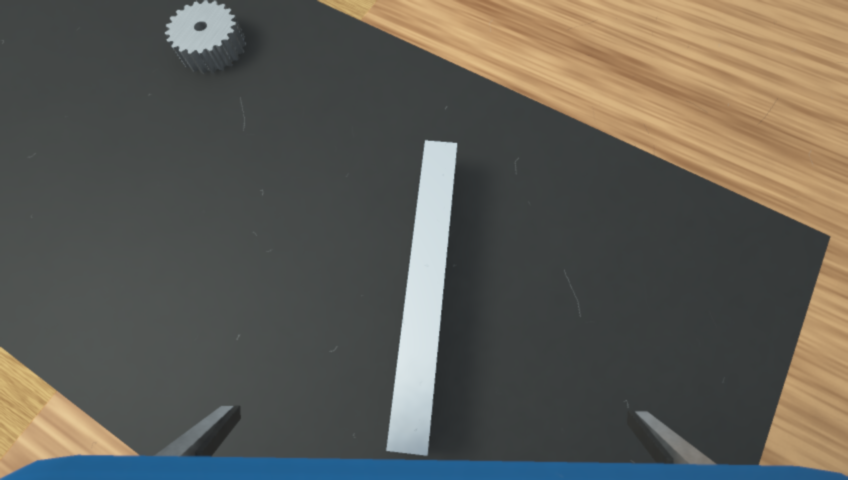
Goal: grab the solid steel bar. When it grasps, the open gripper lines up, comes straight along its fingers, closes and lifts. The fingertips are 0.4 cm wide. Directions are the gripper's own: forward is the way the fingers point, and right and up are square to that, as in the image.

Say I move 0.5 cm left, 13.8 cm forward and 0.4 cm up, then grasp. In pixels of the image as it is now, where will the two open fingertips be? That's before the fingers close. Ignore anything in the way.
[330, 283] and [519, 284]

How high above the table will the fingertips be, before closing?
3.2 cm

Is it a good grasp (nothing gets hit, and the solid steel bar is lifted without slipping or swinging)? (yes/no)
no

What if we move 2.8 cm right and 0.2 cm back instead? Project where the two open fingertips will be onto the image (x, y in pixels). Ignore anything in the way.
[338, 416] and [733, 422]

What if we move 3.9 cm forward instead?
[284, 357] and [582, 360]

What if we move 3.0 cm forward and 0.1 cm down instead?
[276, 370] and [590, 374]

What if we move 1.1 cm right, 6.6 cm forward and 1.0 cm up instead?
[330, 310] and [590, 312]
